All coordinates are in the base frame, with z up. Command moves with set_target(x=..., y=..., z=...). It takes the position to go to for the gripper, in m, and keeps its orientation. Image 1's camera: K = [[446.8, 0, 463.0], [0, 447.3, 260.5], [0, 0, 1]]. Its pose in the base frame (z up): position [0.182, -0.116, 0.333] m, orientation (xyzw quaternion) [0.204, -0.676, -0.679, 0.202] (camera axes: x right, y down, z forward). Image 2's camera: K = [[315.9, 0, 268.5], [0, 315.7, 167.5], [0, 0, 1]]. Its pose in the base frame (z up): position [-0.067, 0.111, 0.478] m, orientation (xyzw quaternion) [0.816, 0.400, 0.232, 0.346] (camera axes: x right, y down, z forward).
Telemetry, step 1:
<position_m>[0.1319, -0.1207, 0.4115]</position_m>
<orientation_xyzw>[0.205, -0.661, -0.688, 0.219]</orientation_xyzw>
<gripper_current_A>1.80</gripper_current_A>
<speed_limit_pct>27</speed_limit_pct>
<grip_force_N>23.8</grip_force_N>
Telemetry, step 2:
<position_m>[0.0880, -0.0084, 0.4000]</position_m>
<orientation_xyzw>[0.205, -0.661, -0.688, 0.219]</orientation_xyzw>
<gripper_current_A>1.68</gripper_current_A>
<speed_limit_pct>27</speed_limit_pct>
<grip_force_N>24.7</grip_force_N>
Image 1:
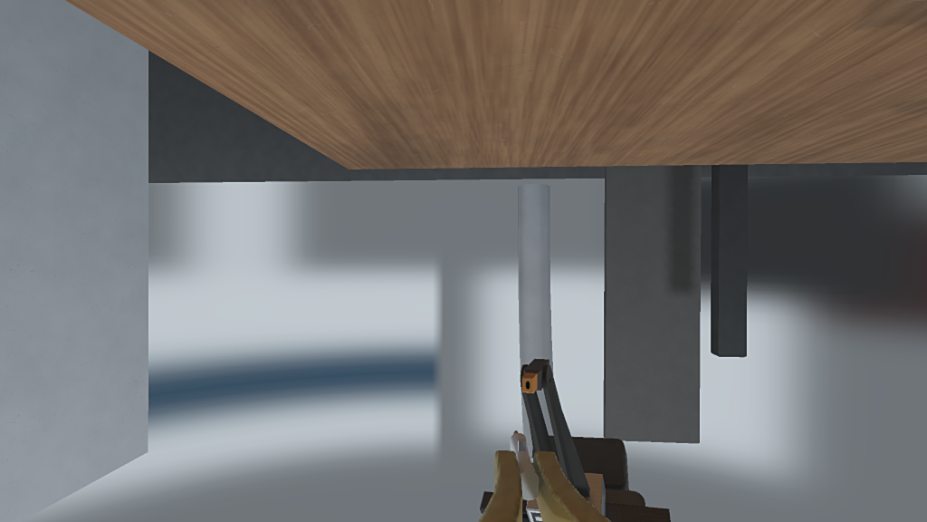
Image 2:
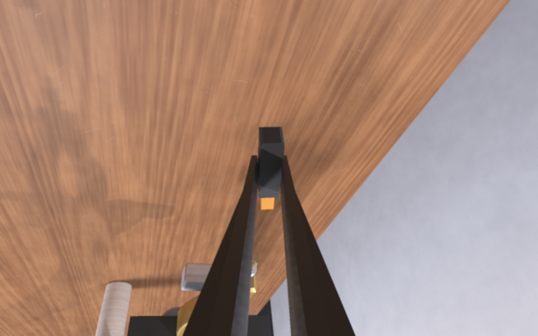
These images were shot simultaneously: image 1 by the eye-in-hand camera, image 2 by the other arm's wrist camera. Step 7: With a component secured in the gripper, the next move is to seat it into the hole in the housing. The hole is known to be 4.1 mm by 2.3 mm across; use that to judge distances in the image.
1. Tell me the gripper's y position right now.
-0.0084
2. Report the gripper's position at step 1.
[0.1319, -0.1207, 0.4115]
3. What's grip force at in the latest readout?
24.7 N
